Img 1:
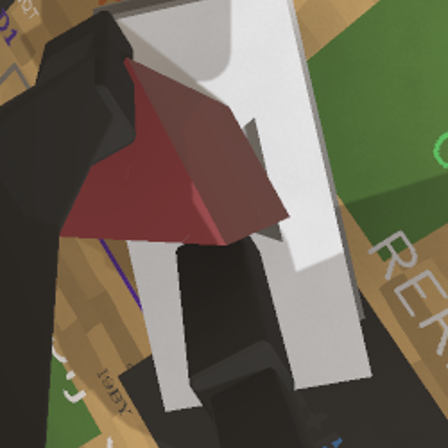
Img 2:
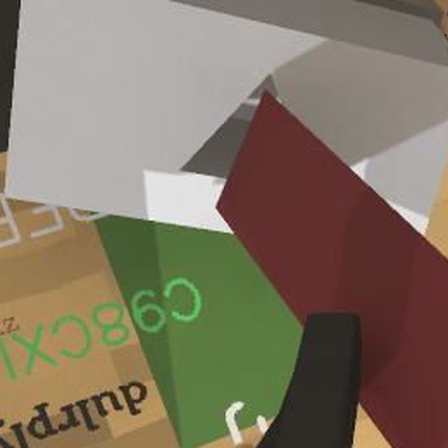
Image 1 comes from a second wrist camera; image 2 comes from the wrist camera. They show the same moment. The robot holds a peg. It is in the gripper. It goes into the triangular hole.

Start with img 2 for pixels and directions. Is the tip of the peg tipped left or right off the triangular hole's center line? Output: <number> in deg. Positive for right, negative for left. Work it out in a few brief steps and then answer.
Tip at (273, 160)
50 mm back along its center line: (355, 248)
If it were straight, that would be at (295, 259)
The difference has a component of 61.1 px right
At about 5.06 px/mm, that's 61.1 / 5.06 = 12.1 mm
Its tail end leans asin(12.1 / 50) = 14° that way, so its tip points left
Final answer: -14

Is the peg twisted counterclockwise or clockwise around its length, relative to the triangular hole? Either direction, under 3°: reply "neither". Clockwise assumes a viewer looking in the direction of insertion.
counterclockwise

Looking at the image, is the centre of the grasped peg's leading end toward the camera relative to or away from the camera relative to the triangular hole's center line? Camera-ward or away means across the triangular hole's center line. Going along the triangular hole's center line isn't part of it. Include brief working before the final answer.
Img 2: tip at (273, 160), triangular hole at (254, 147)
Img 1: tip at (228, 178), triangular hole at (232, 186)
Let g be the gap along the axis, d the offset away from img 2's camera, and s the offset to the right in img 2
s ≈ 3.6 mm
In img 2 it looks 3.7 mm out along the axis: 0.38 g + 0.93 d - 0.02 s = 3.7
In img 1 it looks -2.1 mm out along the axis: 0.22 g - 0.6 d - 0.77 s = -2.1
Solving: g = 6.7 mm, d = 1.3 mm
Final answer: away

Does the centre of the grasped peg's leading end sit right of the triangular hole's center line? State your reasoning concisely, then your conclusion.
Tip at (273, 160), triangular hole at (254, 147)
Gap along the axis ≈ 6.7 mm
Pushed straight in, it lands at (270, 150)
Its miss has a component of 15.0 px right
Scale that way ≈ 4.18 px/mm
Offset = 15.0 / 4.18 = 3.6 mm
Final answer: yes

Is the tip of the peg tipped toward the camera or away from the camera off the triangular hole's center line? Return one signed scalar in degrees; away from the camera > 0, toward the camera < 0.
-1
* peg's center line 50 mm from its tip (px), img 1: (194, 177)
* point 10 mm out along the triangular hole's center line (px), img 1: (231, 196)
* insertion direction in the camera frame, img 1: [0.13, -0.03, 0.99]
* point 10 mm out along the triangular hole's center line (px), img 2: (257, 163)
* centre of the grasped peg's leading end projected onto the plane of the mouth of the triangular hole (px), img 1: (228, 172)
